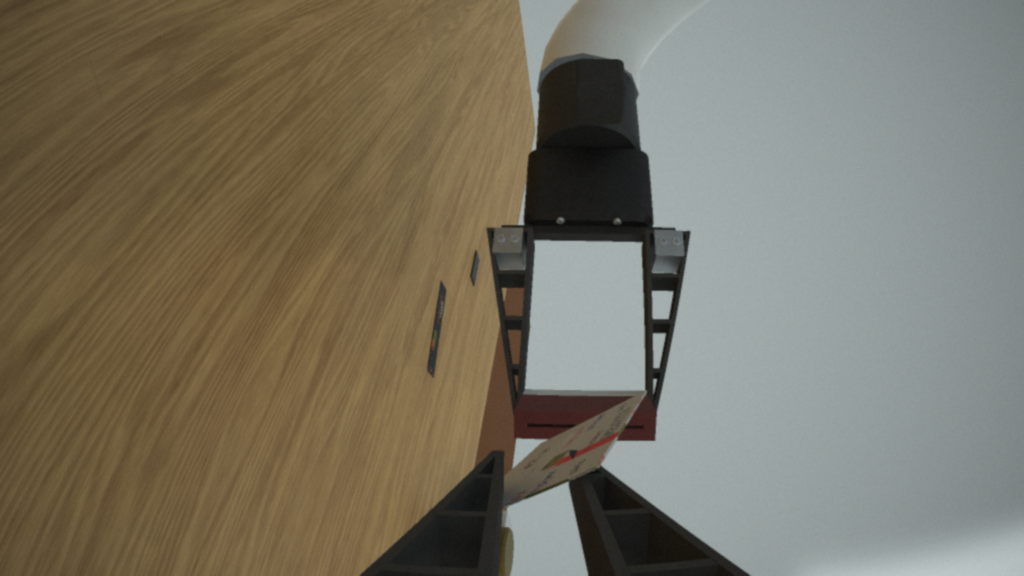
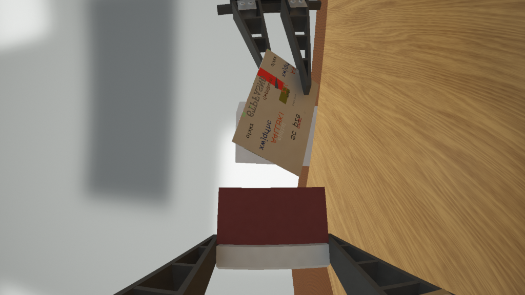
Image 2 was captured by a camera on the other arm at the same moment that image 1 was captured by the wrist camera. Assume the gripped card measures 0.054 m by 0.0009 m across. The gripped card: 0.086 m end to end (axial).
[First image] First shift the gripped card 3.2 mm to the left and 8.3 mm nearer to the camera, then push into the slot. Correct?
No. That move goes the wrong way. Tilt the gripped card's back end 15.4° to the right, pivoting on its tip. Roll it 31.5° clockwise, as seen from its back end. Move the gripped card 3.2 mm to the left and 8.3 mm further from the camera. Then slide it straight in.

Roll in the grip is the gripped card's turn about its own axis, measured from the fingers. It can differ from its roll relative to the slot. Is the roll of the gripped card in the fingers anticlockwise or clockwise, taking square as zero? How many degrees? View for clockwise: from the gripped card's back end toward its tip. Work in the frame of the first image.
anticlockwise, 31.9°
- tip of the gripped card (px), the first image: (591, 419)
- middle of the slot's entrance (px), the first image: (585, 426)
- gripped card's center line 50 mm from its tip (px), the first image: (555, 459)
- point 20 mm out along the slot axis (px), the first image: (585, 439)
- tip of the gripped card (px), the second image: (267, 160)
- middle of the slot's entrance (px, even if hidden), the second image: (271, 190)
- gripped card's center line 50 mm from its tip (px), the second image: (284, 100)
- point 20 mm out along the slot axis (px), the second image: (271, 162)
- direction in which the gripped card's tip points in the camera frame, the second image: [-0.26, 0.86, -0.44]
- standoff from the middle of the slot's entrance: 17.6 mm
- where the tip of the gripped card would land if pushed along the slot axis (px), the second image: (268, 186)
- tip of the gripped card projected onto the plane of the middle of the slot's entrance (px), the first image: (591, 409)

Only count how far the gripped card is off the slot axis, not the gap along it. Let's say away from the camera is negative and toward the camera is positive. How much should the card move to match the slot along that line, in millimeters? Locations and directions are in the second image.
-8.7 mm

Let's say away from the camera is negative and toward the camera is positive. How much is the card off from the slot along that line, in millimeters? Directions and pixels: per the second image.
+8.7 mm
